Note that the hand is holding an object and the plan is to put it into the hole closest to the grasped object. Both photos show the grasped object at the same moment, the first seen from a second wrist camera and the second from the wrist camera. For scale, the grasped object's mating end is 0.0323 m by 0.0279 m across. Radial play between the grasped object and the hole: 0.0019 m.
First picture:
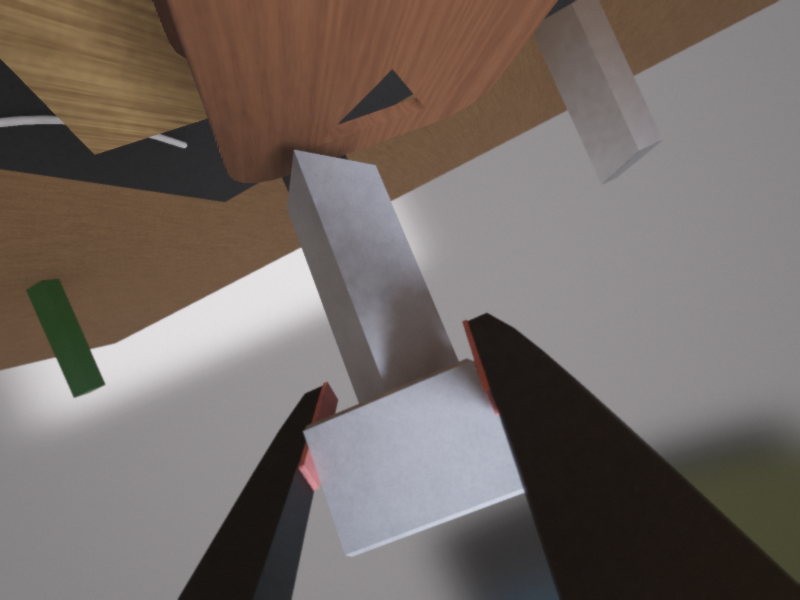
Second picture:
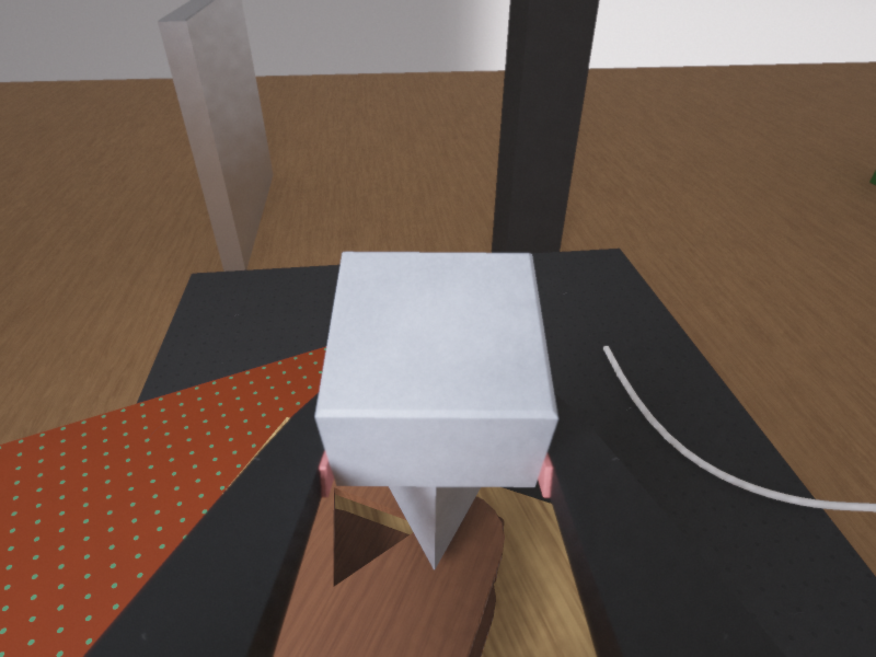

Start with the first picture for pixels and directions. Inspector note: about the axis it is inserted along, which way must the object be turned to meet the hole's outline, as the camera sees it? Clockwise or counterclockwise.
clockwise
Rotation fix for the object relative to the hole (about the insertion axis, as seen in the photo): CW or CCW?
CW
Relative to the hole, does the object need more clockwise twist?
Yes.
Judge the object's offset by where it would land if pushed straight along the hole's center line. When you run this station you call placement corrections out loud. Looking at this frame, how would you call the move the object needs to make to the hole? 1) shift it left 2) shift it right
2
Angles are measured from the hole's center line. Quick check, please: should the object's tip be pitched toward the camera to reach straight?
Yes
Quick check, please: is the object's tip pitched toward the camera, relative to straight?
No
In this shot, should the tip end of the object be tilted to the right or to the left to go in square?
It should be tilted to the left.
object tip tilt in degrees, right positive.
2
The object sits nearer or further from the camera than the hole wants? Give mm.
Further, 3 mm.
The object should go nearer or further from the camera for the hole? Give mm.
Nearer, 3 mm.
